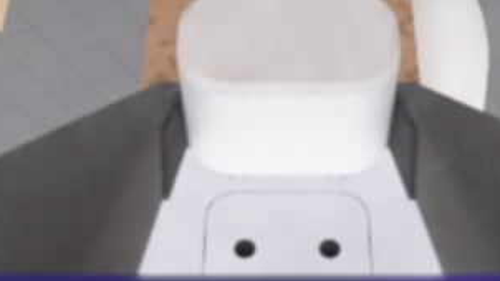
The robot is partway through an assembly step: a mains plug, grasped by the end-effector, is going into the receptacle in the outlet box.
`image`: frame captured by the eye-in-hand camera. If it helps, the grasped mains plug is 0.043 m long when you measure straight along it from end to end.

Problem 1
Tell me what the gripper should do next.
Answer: It's lined up and straight, so guide it straight in.

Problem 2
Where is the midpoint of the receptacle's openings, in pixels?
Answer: (287, 248)

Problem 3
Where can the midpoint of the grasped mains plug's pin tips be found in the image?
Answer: (287, 174)

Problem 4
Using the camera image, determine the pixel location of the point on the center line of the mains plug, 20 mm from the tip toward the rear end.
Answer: (287, 115)

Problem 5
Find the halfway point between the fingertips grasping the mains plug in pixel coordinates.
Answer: (287, 110)

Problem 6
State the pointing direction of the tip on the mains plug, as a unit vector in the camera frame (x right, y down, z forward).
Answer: [0.00, 0.58, 0.81]

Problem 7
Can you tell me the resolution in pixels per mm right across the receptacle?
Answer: 4.5

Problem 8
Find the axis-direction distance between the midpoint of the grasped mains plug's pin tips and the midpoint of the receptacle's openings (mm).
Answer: 31.6

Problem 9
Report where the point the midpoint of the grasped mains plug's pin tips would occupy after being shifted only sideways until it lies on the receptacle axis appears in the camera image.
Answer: (288, 174)

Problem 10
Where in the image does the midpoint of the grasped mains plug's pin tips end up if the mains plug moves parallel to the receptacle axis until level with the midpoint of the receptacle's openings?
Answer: (286, 248)

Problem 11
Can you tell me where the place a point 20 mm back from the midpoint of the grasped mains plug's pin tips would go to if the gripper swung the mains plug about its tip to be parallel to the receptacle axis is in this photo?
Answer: (287, 115)
